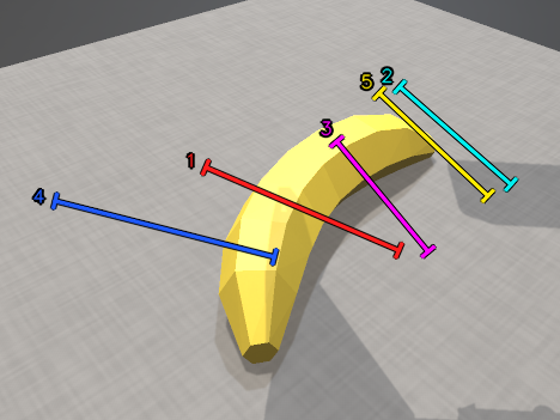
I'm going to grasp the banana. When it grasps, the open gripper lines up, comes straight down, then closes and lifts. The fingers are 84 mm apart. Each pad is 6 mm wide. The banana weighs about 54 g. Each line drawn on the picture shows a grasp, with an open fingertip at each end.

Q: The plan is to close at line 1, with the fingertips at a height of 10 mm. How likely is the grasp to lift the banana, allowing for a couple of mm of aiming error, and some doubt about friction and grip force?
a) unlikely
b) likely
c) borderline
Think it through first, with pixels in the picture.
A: Open fingertips: (205, 167) and (398, 250)
Way in: clear.
The fingers overlap it by 16 mm from their tips.
Width at the pads: 30 mm
Once gripped, the pads press on it about 5° from head-on.
Weight: about 54 g
Center of mass: (318, 194), 9 mm horizontally from the middle of where it's gripped
The pads can hold that.
Answer: b
